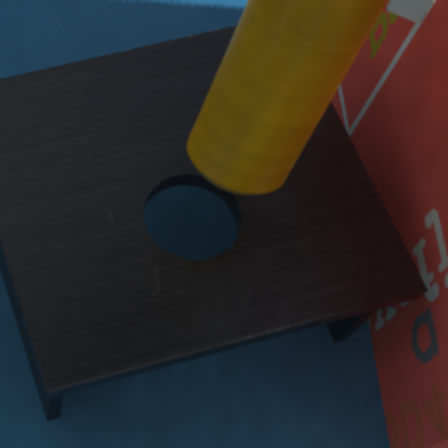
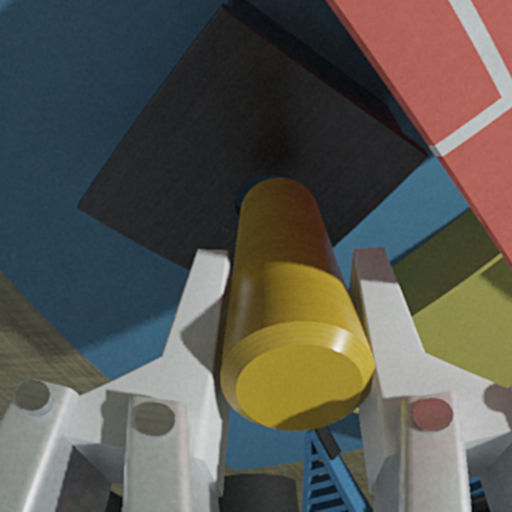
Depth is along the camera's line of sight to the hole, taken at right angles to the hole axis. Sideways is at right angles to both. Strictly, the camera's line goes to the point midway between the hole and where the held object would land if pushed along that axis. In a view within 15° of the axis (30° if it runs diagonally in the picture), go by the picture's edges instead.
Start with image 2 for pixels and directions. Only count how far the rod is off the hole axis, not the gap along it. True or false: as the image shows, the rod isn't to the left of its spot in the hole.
True
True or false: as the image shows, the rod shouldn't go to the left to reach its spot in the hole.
False
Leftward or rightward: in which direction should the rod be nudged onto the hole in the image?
Leftward
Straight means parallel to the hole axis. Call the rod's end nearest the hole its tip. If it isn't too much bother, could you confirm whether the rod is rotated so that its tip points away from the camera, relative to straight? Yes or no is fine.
Yes
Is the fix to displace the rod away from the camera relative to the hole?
Yes
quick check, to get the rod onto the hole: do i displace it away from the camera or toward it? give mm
away from the camera, 6.0 mm
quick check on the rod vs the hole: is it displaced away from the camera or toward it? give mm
toward the camera, 6.0 mm
